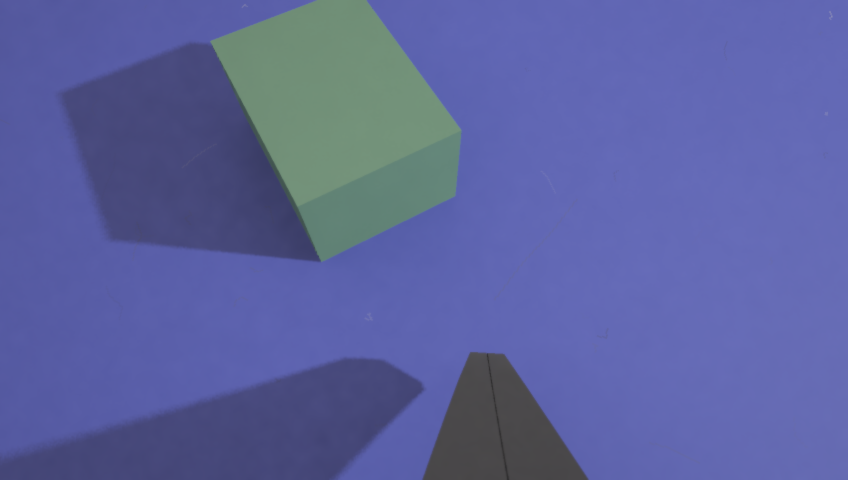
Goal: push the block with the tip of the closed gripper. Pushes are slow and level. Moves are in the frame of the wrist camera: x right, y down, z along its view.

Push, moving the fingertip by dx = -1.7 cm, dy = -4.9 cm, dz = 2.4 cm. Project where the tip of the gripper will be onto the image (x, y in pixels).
(404, 137)

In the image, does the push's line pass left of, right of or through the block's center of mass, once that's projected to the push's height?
Right of it

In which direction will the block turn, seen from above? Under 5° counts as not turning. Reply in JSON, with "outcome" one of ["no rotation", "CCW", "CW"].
{"outcome": "CCW"}
